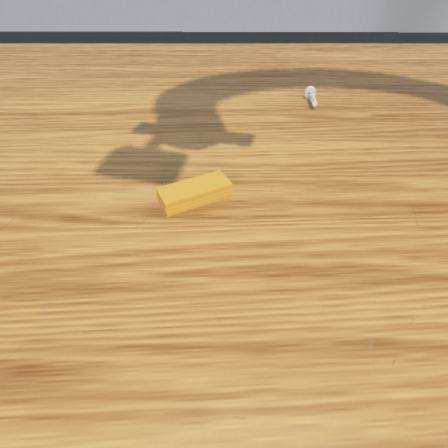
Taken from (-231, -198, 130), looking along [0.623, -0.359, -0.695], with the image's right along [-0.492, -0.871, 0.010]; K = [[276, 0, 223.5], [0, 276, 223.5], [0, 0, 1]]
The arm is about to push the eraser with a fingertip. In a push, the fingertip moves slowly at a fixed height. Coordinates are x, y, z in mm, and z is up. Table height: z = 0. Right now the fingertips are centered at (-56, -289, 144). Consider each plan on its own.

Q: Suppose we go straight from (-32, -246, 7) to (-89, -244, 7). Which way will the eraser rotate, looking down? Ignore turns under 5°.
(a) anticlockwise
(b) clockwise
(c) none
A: a

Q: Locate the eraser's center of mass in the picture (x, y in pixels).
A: (195, 192)

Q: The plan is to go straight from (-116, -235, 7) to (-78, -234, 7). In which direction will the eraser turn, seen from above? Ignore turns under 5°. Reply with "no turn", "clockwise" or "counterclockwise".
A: clockwise

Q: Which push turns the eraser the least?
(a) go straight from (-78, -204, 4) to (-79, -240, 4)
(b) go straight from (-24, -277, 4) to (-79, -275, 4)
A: (a)
